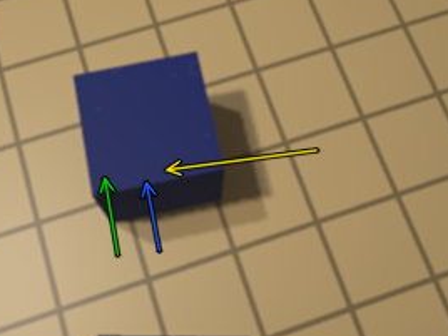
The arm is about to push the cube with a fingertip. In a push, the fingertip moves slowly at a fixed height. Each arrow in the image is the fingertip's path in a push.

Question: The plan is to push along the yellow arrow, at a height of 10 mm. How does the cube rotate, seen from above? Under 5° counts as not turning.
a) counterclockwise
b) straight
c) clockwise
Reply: c
